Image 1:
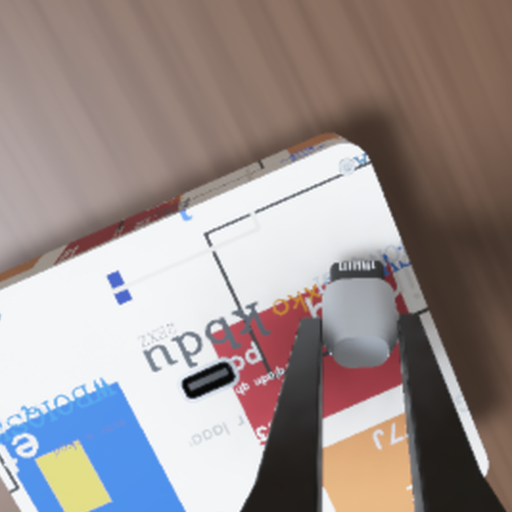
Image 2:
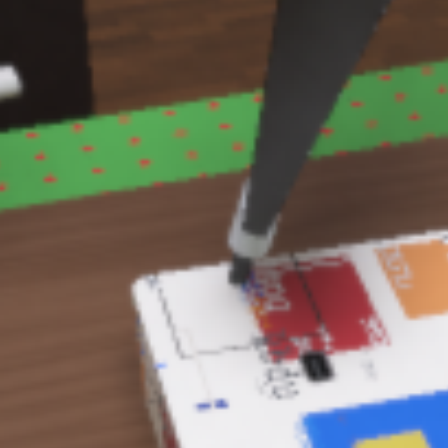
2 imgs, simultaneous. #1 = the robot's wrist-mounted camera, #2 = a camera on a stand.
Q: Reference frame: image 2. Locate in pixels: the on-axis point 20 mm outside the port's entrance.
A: (314, 301)

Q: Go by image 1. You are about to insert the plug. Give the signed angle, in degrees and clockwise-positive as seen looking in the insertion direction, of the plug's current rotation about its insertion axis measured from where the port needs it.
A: +19°

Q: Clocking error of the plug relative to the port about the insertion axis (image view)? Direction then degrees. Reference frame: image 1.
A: CW 19 deg

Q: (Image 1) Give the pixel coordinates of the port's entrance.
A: (208, 380)

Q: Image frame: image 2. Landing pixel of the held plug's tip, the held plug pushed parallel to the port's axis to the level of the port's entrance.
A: (240, 287)

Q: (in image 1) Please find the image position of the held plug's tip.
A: (357, 271)

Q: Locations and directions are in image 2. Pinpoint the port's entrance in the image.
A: (316, 366)

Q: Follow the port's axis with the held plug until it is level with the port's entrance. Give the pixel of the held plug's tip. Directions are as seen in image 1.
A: (353, 266)

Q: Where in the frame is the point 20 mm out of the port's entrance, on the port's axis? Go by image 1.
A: (208, 408)

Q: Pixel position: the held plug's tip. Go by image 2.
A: (239, 271)

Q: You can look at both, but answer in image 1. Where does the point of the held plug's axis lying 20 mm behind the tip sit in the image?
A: (359, 317)

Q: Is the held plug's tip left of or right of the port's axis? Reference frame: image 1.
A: right

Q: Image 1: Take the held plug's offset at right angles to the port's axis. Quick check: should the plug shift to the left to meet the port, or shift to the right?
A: It should shift to the left.

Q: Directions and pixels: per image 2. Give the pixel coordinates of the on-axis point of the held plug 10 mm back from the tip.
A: (248, 244)

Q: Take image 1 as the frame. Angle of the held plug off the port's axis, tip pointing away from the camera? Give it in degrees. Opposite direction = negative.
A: -16

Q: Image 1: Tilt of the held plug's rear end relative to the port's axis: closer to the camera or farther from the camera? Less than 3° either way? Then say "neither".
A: farther

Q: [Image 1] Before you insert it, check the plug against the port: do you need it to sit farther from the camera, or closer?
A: Farther
